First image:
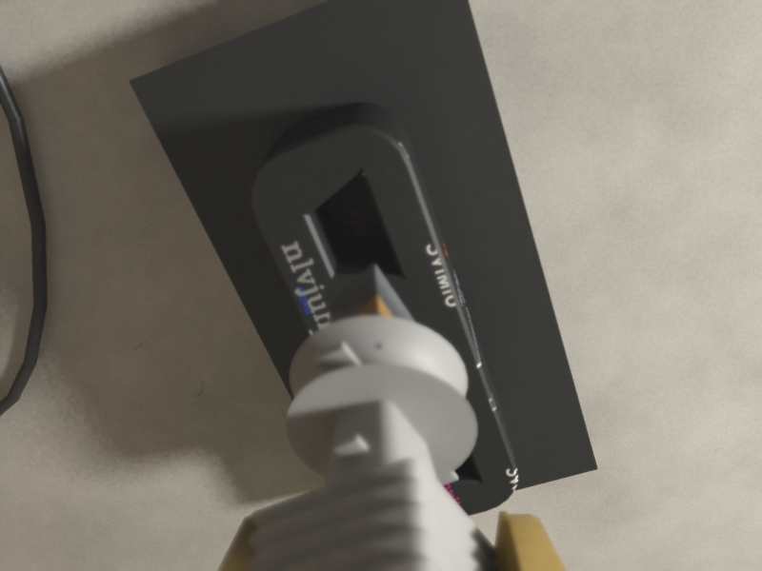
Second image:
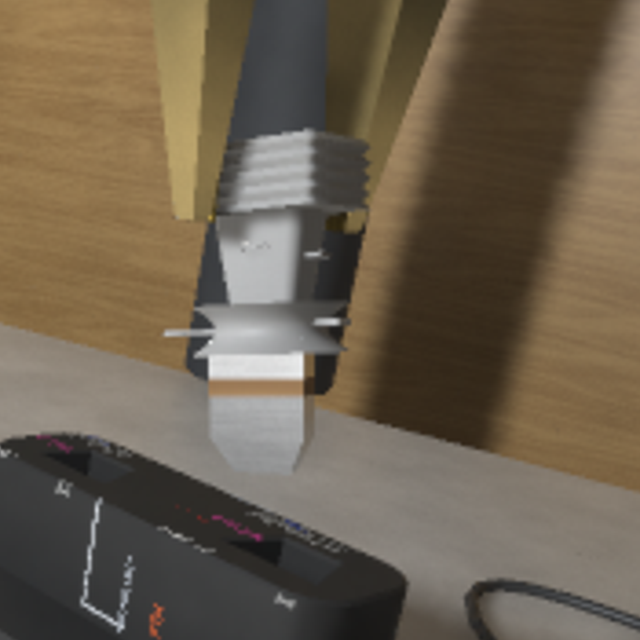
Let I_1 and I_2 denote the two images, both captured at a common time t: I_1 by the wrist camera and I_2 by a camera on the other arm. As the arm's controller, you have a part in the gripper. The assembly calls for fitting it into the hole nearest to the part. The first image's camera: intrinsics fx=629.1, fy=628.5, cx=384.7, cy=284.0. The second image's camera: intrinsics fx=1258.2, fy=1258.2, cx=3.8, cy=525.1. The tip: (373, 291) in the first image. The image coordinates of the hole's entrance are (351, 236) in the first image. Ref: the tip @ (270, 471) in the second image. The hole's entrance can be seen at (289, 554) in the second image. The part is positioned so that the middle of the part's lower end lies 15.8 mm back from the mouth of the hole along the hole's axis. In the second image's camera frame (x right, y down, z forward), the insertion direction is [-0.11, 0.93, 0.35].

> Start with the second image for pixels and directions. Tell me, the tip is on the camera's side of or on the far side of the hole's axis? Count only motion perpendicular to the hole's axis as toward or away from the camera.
Far side

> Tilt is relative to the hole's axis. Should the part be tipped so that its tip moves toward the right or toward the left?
Its tip should move toward the left.

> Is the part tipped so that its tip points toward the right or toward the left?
Its tip points toward the right.

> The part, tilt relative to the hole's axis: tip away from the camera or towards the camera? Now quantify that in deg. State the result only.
10.0° towards

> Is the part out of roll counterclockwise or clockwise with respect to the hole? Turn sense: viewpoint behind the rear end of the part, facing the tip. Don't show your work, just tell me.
Counterclockwise

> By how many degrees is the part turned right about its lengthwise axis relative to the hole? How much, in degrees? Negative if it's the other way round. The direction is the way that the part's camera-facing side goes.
+8.0
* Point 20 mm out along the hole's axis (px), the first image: (344, 277)
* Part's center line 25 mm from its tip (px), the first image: (380, 394)
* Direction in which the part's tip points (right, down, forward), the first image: [-0.06, -0.64, 0.77]
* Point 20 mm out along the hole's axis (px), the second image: (309, 459)
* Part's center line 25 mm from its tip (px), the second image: (270, 343)
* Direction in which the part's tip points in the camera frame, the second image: [0.03, 0.99, 0.14]
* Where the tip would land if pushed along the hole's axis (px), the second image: (256, 546)
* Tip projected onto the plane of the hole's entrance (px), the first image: (375, 257)

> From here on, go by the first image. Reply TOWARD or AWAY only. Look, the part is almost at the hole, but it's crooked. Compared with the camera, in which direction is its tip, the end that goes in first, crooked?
TOWARD
